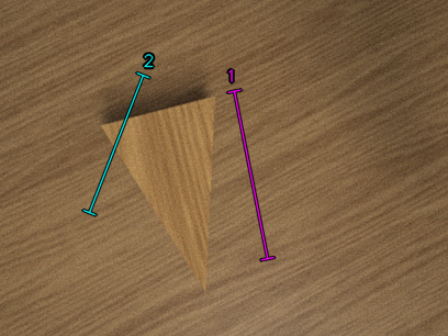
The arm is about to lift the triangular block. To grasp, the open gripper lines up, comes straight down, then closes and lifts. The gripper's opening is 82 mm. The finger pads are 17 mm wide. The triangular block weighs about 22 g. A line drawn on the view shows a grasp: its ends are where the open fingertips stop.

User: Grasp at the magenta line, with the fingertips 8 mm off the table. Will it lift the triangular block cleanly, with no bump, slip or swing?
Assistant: No
